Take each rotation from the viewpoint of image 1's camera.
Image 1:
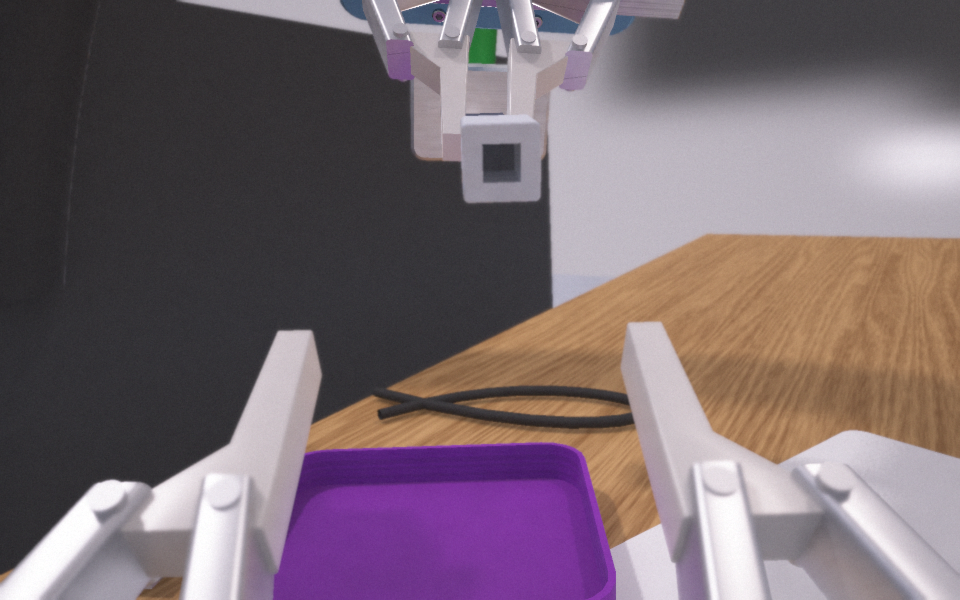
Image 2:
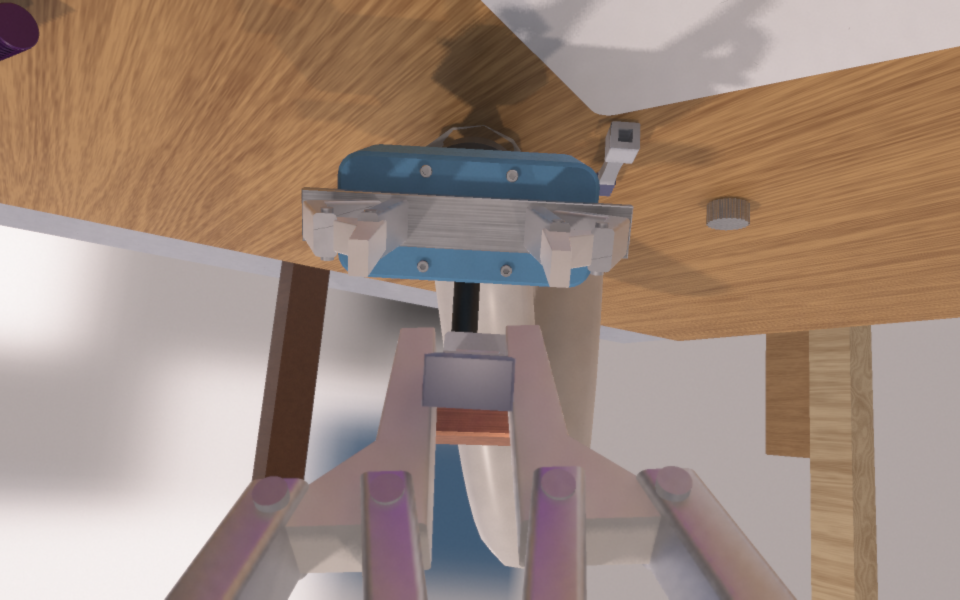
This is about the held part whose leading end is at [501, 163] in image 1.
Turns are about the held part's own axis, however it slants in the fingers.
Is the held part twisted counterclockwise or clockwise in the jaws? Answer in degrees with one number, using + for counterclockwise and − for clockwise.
5
